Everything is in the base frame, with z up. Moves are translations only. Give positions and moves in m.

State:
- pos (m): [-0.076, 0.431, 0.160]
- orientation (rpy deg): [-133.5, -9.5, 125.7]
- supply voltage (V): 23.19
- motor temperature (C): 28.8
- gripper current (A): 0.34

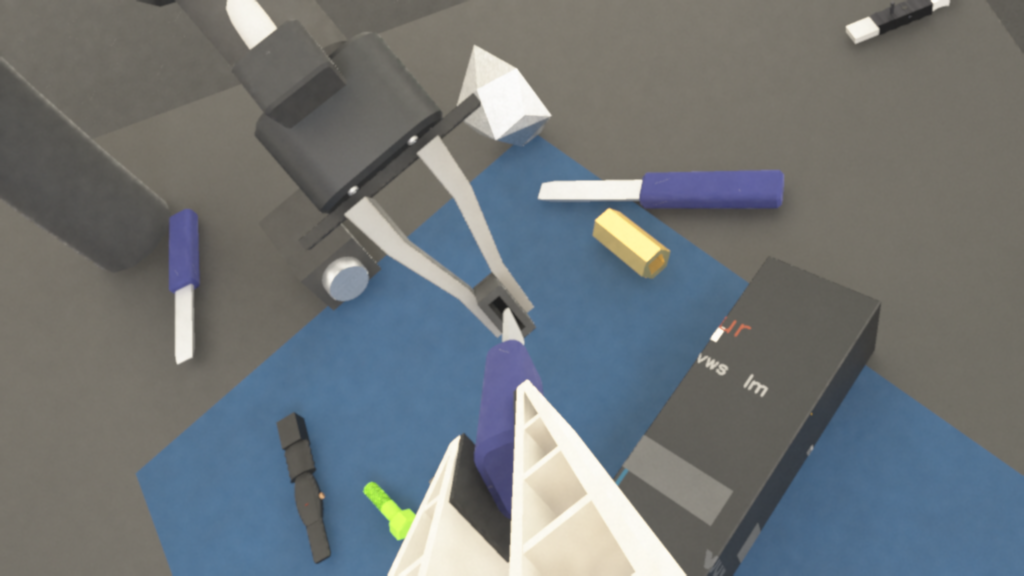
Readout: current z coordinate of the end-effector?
0.160 m
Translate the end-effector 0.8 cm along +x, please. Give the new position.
[-0.068, 0.431, 0.160]
